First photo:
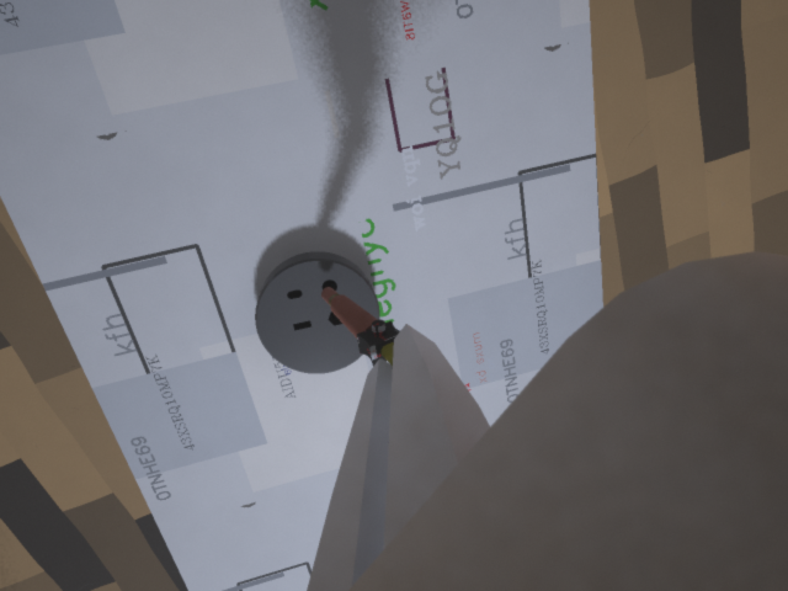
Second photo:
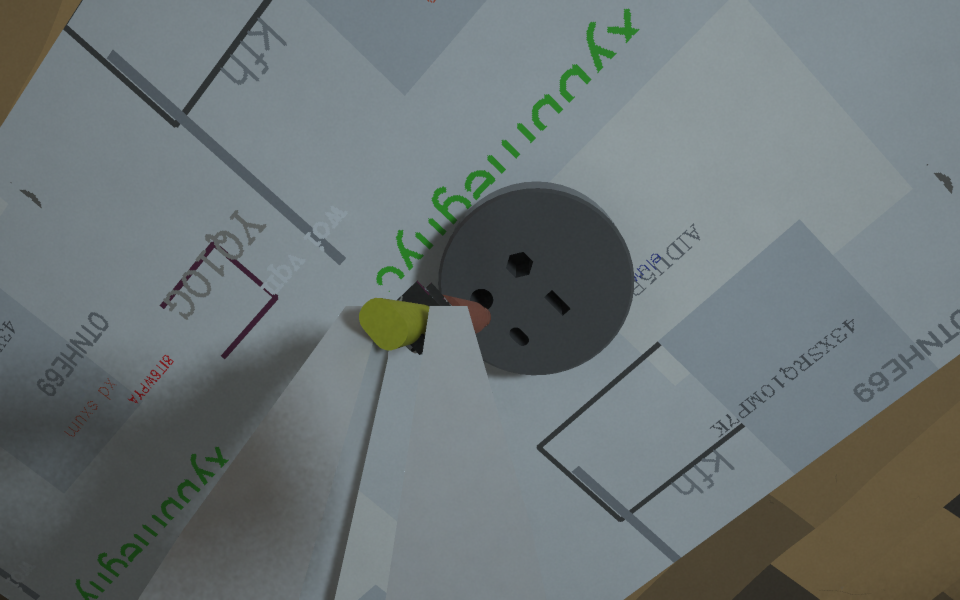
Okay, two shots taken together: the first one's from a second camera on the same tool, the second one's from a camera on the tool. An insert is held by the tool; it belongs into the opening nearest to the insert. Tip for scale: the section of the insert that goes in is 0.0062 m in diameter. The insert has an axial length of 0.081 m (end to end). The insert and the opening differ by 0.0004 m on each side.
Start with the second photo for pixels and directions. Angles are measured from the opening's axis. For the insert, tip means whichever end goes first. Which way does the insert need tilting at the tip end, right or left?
Left

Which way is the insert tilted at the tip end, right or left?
Right

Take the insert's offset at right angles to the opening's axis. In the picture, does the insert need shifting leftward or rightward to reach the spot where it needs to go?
It needs shifting leftward.

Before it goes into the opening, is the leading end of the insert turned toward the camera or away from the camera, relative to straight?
away

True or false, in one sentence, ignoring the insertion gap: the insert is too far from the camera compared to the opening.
True, it is too far from the camera.

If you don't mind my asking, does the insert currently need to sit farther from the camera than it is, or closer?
closer

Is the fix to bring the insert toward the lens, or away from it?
Toward the lens, 1 mm.
